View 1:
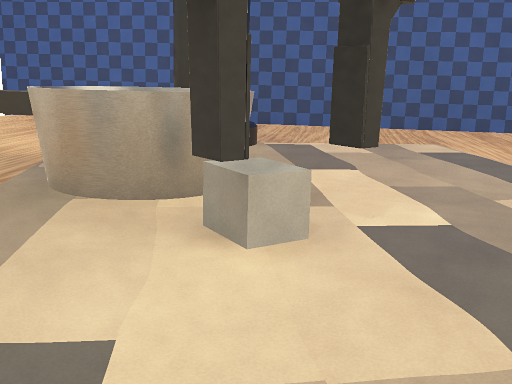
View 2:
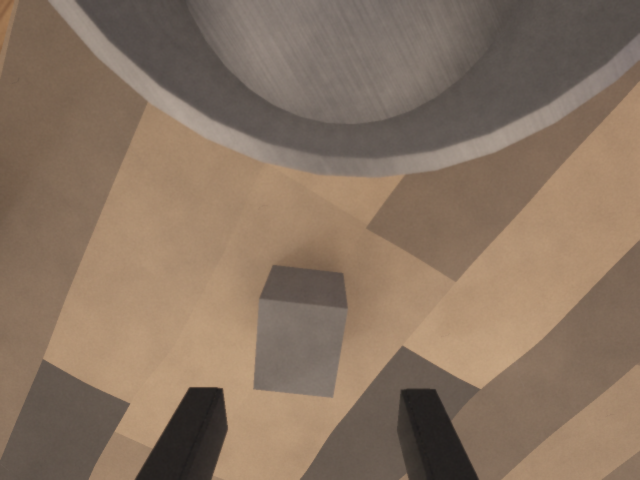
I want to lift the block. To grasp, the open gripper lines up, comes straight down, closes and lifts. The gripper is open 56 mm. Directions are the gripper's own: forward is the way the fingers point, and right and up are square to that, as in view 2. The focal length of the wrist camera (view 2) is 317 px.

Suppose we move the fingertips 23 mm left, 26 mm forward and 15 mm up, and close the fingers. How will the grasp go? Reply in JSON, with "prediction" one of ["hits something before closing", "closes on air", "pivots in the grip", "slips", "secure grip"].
{"prediction": "hits something before closing"}
